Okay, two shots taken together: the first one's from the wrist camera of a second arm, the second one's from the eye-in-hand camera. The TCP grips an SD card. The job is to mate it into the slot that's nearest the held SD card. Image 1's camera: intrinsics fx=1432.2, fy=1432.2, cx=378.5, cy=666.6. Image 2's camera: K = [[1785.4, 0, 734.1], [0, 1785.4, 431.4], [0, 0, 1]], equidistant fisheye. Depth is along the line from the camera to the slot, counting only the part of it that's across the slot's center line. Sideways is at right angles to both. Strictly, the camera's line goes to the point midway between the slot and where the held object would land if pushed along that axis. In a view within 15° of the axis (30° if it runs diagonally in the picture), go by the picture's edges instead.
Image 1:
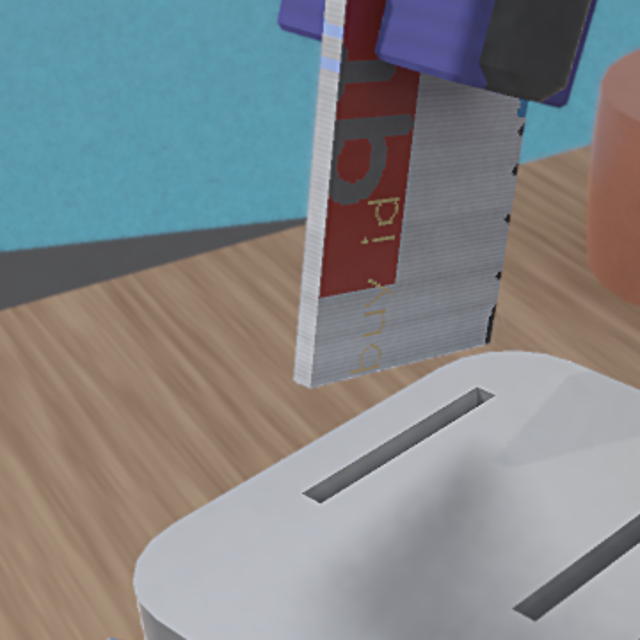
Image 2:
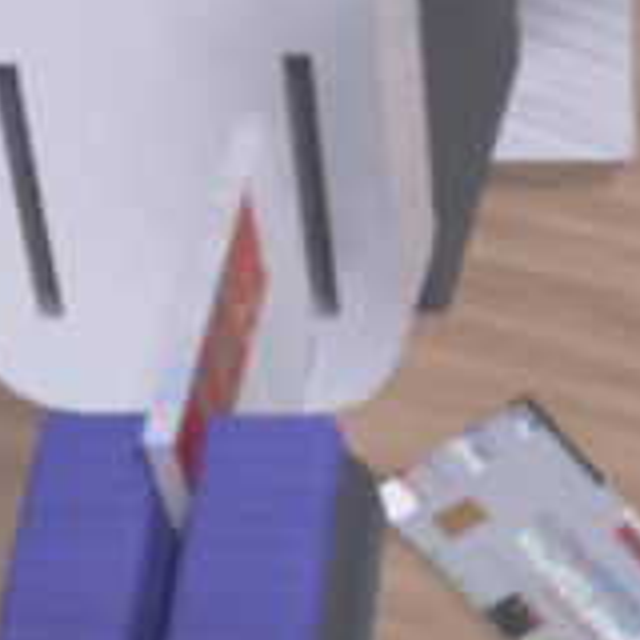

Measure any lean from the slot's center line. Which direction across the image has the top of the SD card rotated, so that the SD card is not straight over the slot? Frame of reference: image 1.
Right
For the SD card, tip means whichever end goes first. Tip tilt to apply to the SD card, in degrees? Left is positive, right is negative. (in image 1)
-9°
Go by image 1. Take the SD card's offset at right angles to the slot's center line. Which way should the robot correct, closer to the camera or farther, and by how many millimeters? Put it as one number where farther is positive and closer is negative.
+0.9 mm
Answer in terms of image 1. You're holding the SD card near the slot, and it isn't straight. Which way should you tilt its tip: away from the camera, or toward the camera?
away
